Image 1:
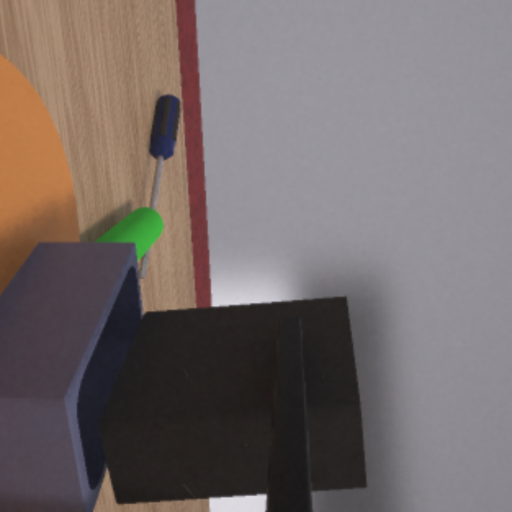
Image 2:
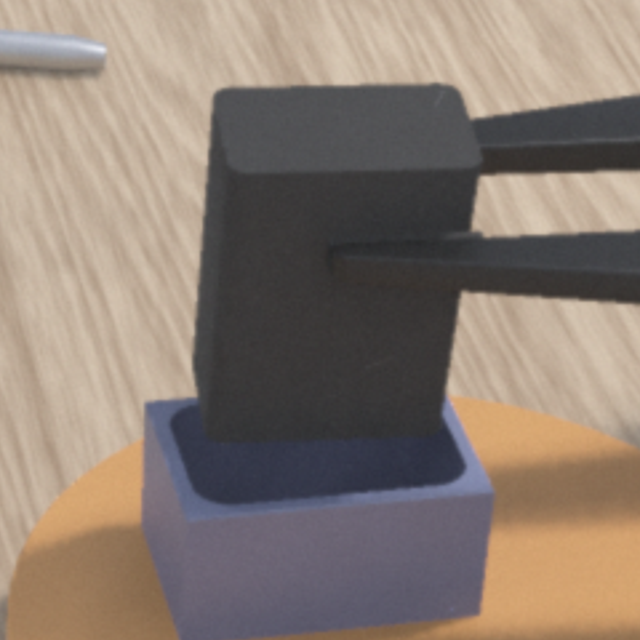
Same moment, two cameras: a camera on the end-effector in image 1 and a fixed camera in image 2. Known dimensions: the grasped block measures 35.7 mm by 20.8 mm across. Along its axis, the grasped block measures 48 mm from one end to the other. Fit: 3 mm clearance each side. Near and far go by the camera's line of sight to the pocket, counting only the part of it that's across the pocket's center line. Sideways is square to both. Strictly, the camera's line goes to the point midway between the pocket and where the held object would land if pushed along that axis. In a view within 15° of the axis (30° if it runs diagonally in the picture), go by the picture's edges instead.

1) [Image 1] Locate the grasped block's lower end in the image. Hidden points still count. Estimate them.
[133, 397]

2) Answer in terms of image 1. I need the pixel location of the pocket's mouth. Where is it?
[115, 365]

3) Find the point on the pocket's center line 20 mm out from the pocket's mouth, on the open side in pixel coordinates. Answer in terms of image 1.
[209, 365]

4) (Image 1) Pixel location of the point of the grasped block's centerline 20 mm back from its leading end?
[226, 391]

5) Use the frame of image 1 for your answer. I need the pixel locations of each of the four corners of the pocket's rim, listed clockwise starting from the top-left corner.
[134, 255], [144, 344], [92, 504], [73, 397]

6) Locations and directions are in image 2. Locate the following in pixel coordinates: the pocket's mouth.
[316, 444]

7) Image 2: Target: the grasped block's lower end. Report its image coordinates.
[315, 395]

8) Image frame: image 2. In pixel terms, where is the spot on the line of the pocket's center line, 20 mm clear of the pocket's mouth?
[325, 329]

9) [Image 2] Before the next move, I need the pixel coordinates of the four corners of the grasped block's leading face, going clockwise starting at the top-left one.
[189, 356], [419, 349], [443, 436], [206, 444]

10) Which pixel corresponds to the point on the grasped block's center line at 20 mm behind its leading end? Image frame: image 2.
[327, 288]

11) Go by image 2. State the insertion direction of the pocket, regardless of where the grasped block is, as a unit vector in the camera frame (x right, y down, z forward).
[-0.03, 0.76, 0.65]

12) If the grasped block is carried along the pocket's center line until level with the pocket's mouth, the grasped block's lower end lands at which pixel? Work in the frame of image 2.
[313, 415]

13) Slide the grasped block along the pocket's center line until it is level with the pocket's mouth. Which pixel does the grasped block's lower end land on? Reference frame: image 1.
[117, 397]

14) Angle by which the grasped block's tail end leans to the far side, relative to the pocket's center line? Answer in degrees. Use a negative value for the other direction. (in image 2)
-6

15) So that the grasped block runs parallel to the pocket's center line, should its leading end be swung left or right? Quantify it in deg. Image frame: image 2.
right, 2 deg

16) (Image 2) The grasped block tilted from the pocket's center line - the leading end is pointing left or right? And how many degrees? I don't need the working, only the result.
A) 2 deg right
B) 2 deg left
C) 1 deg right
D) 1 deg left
B

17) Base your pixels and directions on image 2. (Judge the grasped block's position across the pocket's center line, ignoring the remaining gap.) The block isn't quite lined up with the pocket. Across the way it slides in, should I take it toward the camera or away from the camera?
toward

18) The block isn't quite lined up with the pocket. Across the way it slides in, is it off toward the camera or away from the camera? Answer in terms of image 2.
away

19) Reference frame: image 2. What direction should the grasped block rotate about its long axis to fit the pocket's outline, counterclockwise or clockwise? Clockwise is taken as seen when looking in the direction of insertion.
counterclockwise

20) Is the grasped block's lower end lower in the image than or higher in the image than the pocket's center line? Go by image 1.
lower

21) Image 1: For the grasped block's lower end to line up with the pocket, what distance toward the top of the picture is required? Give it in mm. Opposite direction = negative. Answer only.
6.3
